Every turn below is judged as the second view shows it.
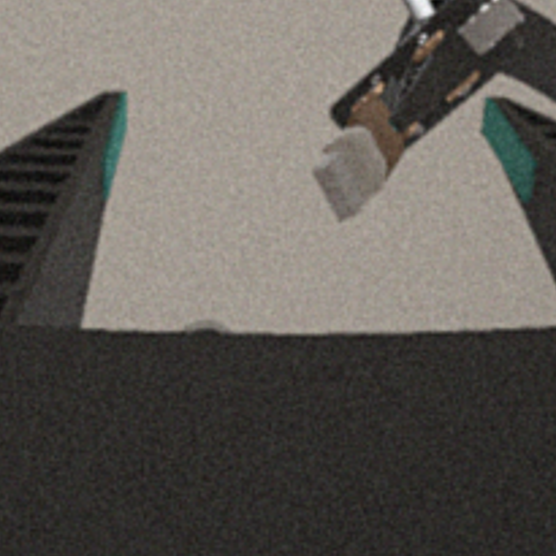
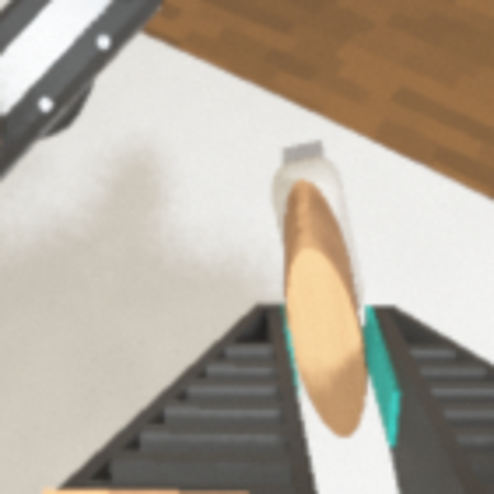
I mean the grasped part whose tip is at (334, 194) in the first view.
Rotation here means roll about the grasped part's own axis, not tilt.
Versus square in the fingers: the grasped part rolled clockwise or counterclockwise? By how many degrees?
counterclockwise, 14°

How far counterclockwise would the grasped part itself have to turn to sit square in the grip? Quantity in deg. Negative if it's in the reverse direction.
-14

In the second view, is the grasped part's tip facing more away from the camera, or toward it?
away
